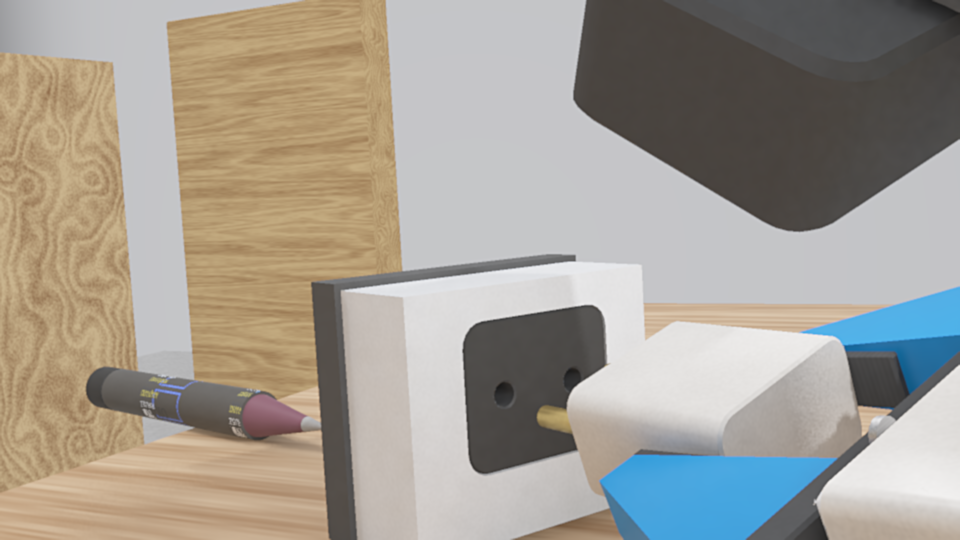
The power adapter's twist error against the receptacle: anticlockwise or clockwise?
The twist error is anticlockwise.
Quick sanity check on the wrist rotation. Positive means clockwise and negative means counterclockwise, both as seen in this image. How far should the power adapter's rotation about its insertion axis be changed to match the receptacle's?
18°
